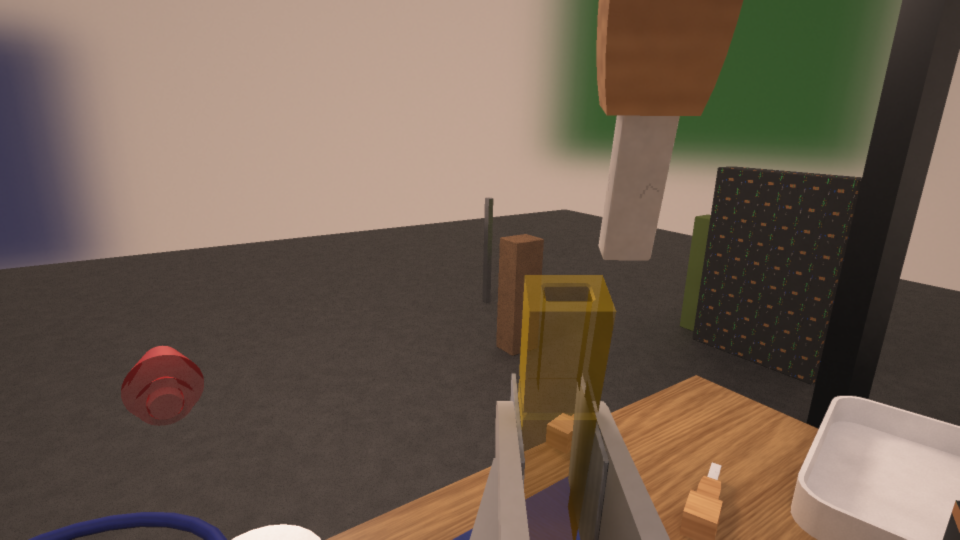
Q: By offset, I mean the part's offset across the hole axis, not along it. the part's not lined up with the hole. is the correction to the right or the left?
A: to the left
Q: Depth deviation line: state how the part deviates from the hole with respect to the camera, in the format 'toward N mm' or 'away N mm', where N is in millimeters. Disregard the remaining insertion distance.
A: toward 1 mm
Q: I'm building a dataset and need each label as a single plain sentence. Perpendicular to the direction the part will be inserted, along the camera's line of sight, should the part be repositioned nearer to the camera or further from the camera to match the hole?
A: It should be repositioned further from the camera.
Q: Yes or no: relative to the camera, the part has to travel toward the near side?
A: No
